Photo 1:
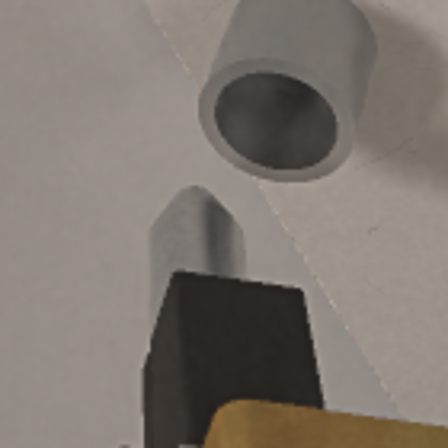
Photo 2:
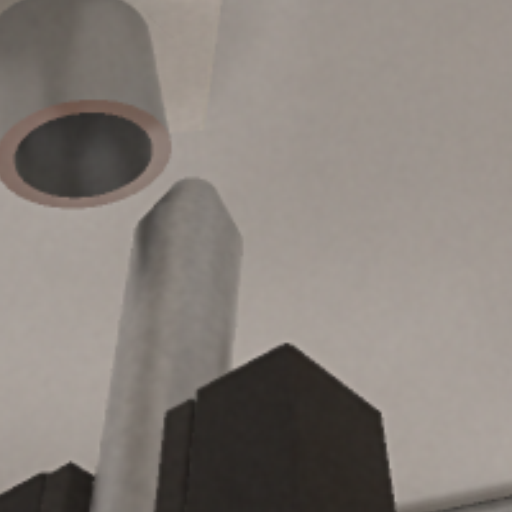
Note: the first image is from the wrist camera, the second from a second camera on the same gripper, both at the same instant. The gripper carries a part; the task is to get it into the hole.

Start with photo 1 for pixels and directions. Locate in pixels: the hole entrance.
(275, 122)
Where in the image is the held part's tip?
(194, 202)
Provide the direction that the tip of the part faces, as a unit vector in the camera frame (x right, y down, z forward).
[0.01, -0.52, 0.85]
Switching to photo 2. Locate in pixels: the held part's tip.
(194, 194)
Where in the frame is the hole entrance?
(84, 156)
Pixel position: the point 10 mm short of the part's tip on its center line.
(181, 298)
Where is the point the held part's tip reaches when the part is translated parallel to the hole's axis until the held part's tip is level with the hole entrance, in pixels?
(182, 135)
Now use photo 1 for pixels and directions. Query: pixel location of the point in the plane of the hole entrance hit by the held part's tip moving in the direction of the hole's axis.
(210, 157)
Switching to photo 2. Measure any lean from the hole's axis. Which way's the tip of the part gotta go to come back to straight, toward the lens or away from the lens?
Toward
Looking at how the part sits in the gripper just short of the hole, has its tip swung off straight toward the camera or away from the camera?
Its tip has swung 8° away from the camera.
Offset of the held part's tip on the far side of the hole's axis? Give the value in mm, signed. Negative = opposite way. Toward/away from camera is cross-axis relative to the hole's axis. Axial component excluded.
-0.8
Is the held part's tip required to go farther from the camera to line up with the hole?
Yes
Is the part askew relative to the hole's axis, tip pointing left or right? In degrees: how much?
14° right
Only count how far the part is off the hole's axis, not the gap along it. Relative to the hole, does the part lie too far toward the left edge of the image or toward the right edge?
It lies too far toward the right edge.
